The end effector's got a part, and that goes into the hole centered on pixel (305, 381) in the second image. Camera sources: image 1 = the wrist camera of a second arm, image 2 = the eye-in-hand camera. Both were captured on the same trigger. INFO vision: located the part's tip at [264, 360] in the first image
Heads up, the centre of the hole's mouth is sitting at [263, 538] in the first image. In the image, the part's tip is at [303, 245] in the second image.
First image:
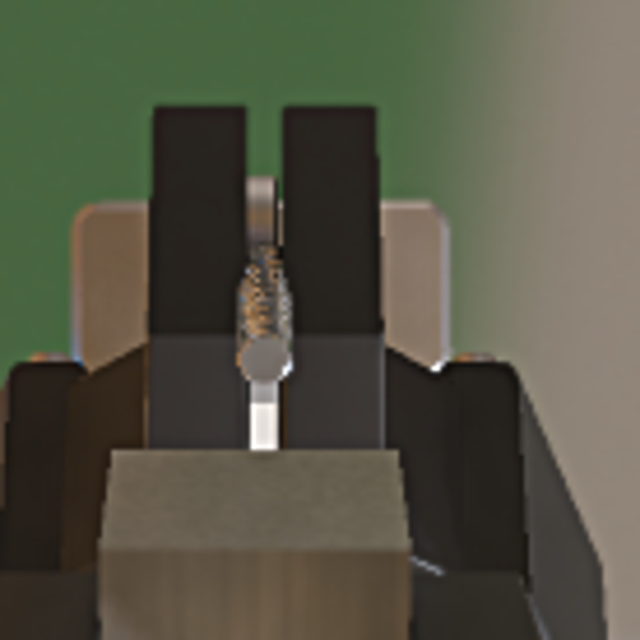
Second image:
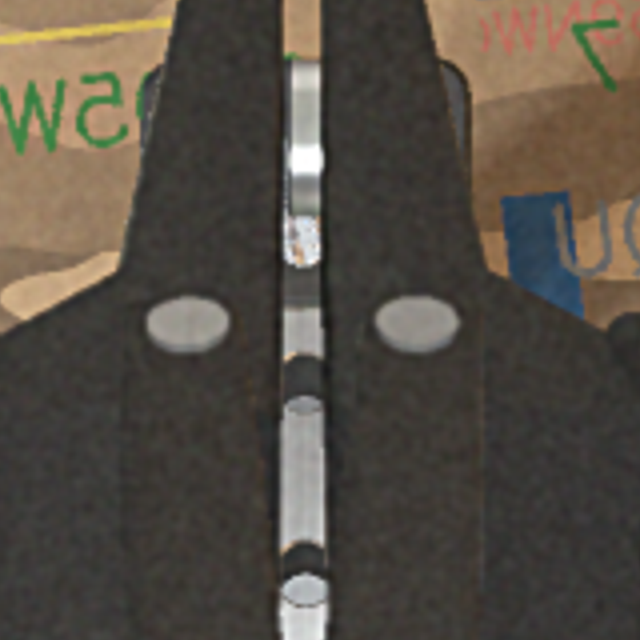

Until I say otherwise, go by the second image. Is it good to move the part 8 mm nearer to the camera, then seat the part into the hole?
Yes. It's already straight, so go ahead.
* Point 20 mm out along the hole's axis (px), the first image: [262, 429]
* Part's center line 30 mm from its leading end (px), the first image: [263, 235]
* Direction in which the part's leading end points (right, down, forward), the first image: [0.00, 0.34, -0.94]
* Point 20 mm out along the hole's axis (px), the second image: [305, 318]
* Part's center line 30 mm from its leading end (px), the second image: [303, 120]
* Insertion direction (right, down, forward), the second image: [-0.01, 0.50, 0.86]
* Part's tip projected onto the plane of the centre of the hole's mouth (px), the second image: [303, 291]
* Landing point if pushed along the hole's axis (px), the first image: [265, 430]
